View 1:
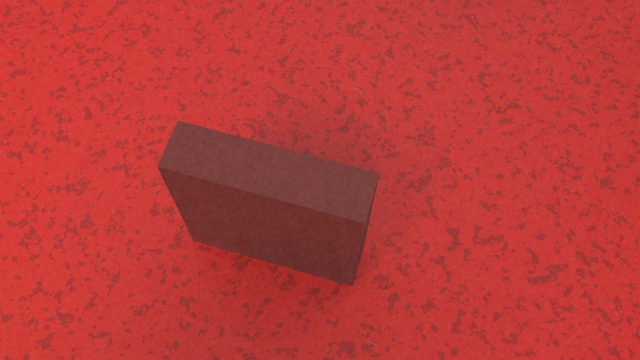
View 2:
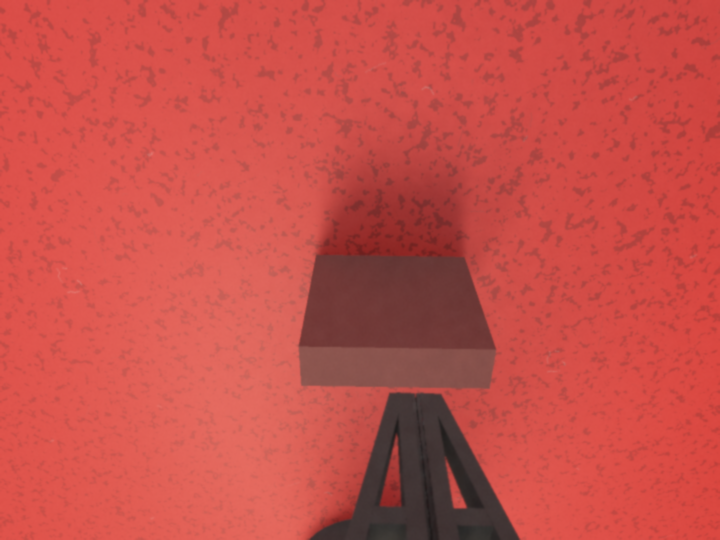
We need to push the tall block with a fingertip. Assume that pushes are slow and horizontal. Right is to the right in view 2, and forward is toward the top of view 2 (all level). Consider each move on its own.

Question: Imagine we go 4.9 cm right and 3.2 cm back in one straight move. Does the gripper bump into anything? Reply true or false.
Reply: false

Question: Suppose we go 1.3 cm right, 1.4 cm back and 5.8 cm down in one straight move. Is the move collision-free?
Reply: Yes.

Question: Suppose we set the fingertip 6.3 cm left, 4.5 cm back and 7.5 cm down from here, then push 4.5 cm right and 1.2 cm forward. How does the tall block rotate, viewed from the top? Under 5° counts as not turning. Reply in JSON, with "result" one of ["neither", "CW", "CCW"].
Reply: {"result": "CW"}

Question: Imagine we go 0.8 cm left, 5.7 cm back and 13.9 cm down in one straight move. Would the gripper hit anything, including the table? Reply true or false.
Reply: true
